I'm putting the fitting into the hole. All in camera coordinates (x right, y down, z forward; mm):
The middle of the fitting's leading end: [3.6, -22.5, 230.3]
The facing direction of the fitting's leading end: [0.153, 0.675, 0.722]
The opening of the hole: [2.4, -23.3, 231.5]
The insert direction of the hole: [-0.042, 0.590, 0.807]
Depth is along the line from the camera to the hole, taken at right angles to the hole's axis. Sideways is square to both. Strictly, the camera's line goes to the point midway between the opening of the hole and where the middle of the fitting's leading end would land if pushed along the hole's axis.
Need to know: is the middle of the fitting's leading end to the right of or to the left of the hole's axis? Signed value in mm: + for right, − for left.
1.3

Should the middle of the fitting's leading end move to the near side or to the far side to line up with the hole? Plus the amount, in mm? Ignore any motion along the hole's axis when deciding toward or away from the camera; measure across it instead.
1.3 mm to the far side

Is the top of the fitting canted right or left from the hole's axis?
left

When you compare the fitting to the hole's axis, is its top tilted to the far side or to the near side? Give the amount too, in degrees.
6° to the far side
